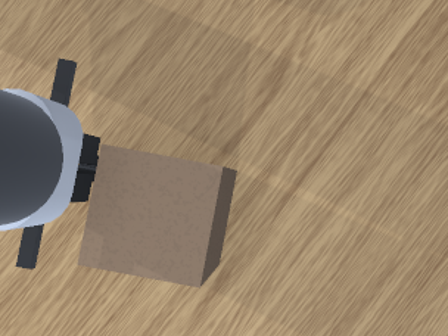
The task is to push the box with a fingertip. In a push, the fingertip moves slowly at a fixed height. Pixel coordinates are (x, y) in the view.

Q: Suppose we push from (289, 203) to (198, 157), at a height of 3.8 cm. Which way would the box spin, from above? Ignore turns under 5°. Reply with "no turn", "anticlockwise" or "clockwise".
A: anticlockwise
